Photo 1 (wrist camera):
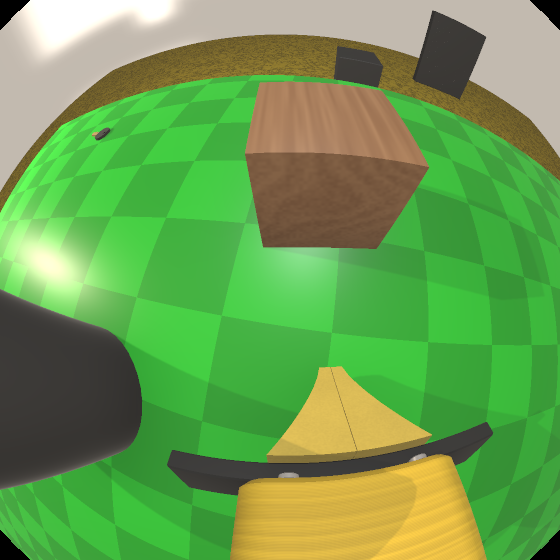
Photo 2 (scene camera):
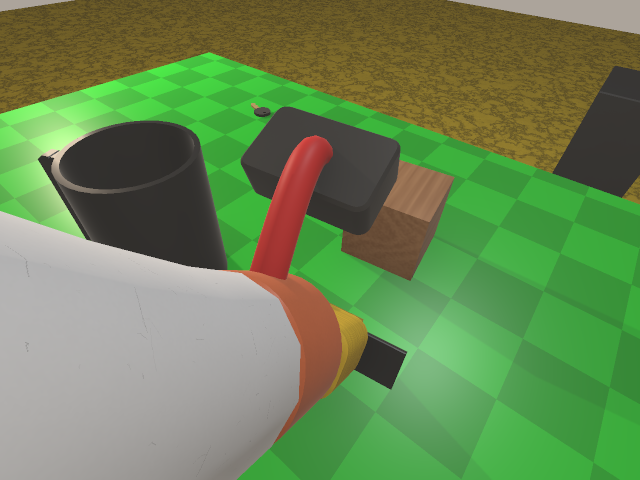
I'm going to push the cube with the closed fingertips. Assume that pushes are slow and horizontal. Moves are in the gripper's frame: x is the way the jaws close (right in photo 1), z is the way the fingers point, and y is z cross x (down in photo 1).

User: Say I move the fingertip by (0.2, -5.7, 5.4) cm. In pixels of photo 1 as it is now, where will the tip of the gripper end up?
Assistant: (322, 213)

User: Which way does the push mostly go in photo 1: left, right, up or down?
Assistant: up

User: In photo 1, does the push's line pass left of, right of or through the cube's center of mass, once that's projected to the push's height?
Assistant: Through it

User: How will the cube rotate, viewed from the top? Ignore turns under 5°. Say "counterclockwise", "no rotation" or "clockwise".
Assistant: no rotation

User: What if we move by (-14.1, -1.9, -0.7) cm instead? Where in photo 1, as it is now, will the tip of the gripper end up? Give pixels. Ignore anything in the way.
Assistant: (54, 325)
